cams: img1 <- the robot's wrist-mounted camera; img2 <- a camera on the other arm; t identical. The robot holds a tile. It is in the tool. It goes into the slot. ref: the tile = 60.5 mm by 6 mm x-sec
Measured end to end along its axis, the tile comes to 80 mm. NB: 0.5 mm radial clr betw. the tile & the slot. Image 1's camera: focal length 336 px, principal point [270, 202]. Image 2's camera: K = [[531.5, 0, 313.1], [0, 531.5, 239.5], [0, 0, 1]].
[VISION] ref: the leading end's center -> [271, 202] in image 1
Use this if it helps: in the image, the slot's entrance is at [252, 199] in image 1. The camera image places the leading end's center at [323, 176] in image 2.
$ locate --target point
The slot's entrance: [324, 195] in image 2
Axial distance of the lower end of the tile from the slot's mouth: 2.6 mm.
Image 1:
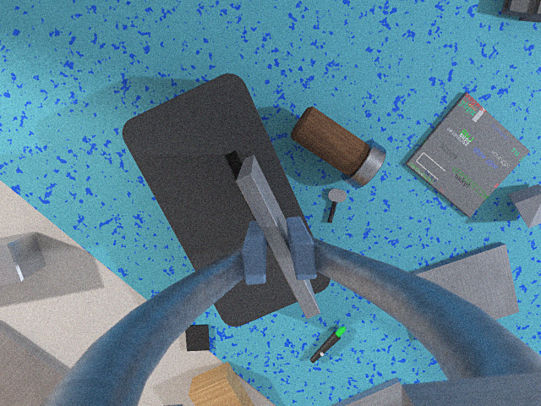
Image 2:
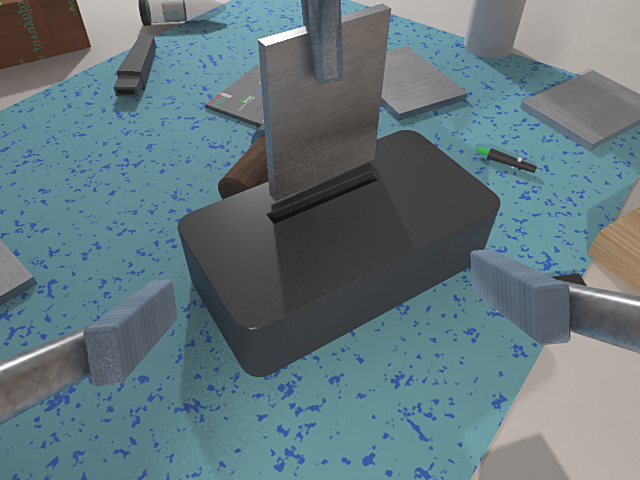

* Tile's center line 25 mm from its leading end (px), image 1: [273, 212]
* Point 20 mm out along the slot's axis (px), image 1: [251, 207]
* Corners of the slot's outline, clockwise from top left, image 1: [224, 155], [235, 150], [278, 240], [268, 245]
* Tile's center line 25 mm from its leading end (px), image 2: [324, 136]
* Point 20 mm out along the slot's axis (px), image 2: [325, 164]
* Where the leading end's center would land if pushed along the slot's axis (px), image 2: [323, 180]
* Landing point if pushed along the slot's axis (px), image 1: [271, 201]

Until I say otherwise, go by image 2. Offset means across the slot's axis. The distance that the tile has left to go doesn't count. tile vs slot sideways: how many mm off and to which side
1 mm, left

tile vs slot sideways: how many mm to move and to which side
1 mm, right

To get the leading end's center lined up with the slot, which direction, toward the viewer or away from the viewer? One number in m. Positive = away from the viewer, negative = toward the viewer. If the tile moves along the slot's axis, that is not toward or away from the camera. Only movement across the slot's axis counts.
-0.012

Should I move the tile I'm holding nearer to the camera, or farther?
I should move it nearer.

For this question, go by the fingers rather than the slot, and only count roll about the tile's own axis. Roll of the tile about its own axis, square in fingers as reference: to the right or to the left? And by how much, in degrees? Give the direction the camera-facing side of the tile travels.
20 degrees right
